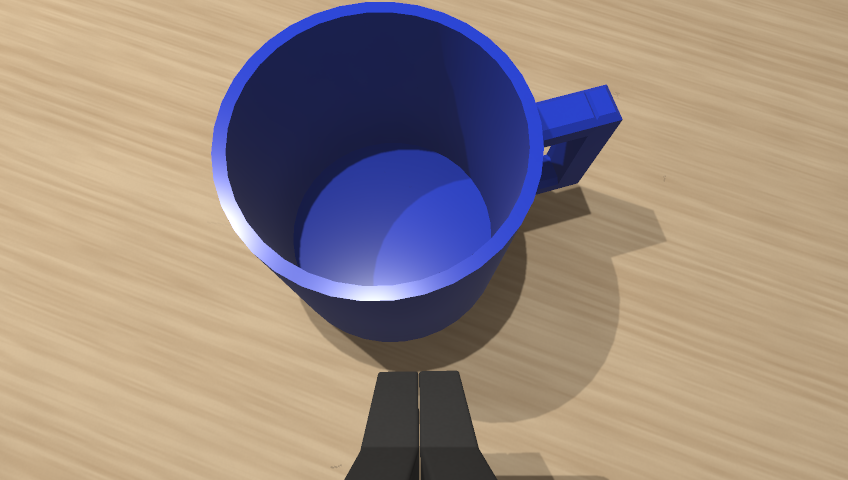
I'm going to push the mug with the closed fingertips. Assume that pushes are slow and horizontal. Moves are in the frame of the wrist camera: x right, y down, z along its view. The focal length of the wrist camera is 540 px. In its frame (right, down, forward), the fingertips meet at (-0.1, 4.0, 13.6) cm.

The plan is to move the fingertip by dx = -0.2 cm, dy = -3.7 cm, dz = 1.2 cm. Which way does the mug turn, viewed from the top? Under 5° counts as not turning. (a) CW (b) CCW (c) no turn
c
